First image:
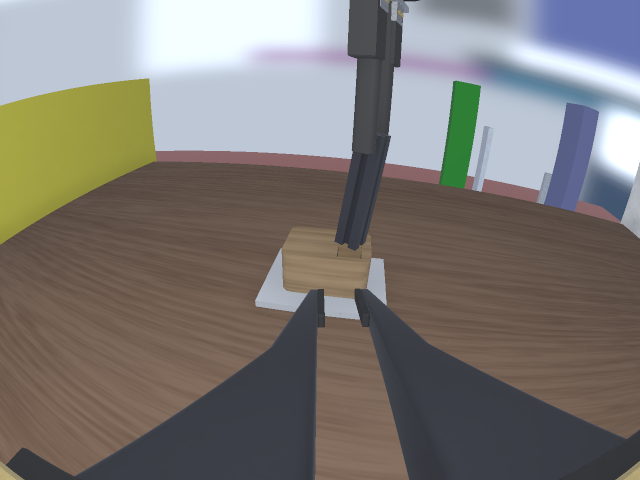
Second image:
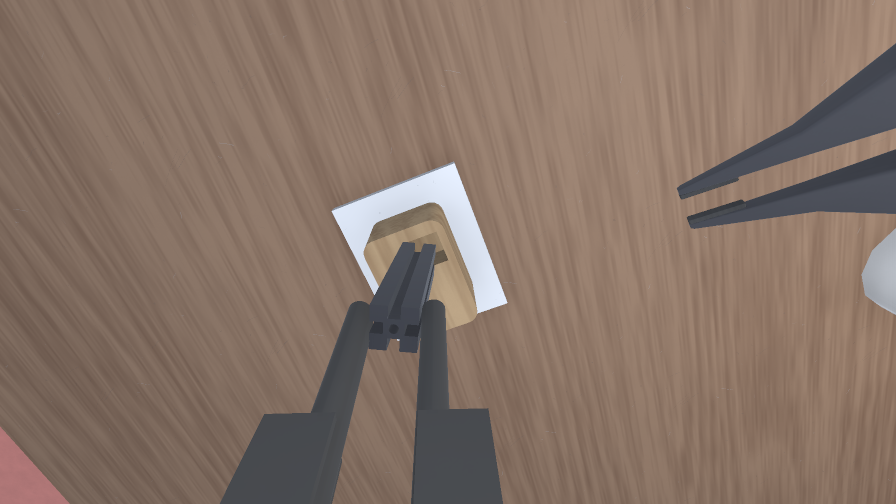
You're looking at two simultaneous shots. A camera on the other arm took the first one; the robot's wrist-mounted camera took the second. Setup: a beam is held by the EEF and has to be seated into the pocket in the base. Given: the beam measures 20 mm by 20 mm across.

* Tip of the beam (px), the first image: (350, 242)
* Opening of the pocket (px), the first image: (349, 251)
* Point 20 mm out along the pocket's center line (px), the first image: (351, 230)
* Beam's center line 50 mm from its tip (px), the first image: (362, 187)
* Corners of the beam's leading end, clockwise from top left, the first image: (334, 241), (345, 234), (365, 242), (355, 250)
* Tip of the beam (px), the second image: (418, 258)
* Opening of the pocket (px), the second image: (427, 251)
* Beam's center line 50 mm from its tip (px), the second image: (407, 289)
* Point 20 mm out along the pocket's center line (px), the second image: (426, 264)
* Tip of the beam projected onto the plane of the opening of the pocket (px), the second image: (418, 255)
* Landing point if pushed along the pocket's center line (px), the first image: (349, 247)
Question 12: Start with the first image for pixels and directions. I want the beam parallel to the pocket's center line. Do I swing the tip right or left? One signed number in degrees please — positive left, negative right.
-6.8
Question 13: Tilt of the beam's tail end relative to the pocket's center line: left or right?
Right
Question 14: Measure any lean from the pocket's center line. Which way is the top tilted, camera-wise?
Away from the camera.
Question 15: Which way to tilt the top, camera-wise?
Toward the camera.
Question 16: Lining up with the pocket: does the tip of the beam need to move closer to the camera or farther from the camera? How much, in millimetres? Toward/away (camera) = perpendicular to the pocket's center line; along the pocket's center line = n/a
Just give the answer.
Closer, 6 mm
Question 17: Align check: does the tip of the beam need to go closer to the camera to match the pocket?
Yes
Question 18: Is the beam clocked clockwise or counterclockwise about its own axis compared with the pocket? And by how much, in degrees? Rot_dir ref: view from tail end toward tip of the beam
Clockwise, 25.1 deg
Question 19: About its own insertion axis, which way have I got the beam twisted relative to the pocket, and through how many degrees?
Clockwise, through 25.1 degrees.
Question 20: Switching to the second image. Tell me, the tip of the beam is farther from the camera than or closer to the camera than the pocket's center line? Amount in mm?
Farther, 3 mm
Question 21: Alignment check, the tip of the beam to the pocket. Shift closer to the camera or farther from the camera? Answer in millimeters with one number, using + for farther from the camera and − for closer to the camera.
-3
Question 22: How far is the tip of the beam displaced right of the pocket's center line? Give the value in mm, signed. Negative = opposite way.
-5
